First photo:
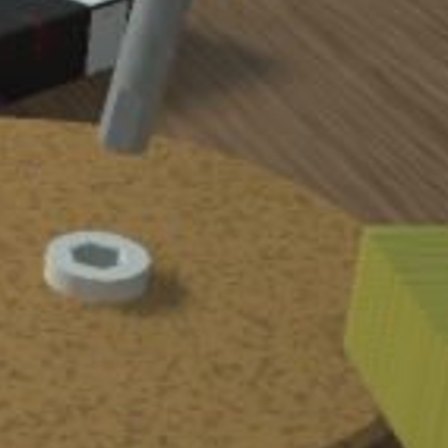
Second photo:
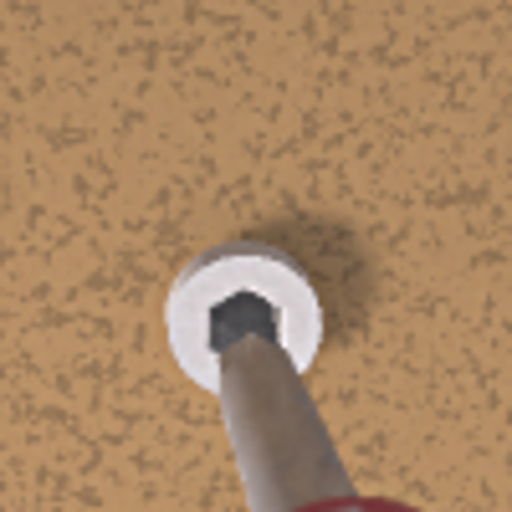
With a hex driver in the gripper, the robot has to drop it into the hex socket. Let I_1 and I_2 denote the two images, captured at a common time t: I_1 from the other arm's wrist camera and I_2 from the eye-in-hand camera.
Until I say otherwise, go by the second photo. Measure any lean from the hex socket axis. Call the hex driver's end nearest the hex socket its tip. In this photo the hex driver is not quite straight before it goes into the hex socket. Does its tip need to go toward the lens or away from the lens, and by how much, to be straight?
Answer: Toward the lens, 13°
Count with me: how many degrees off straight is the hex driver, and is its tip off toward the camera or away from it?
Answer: 13 degrees, away from the camera.
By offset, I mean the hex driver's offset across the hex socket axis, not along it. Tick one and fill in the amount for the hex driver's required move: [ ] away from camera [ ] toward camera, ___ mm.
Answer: Away from camera, 3 mm
